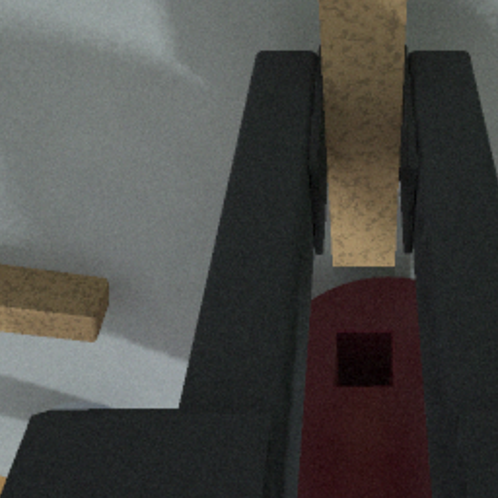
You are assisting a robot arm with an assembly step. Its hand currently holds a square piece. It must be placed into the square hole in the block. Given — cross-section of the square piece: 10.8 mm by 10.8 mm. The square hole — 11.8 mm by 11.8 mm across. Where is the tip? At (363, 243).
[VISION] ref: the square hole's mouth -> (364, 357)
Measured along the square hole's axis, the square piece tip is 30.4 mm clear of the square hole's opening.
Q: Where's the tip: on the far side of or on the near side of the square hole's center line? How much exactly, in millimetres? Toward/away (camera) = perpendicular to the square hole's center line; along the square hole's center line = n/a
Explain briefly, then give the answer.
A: Tip at (363, 243), square hole at (364, 357)
Gap along the axis ≈ 30.4 mm
Pushed straight in, it lands at (363, 334)
Its miss has a component of 22.5 px to the far side
Scale that way ≈ 4.34 px/mm
Offset = 22.5 / 4.34 = 5.2 mm
So: far side, 5.2 mm

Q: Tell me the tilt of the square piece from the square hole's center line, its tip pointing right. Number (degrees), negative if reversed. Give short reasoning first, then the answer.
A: Tip at (363, 243)
30 mm back along its center line: (363, 117)
If it were straight, that would be at (363, 117)
The difference has a component of 0.4 px left
At about 6.58 px/mm, that's 0.4 / 6.58 = 0.1 mm
Its tail end leans asin(0.1 / 30) = 0° that way
So: 0

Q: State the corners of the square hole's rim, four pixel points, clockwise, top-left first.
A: (336, 331), (391, 331), (393, 384), (334, 384)
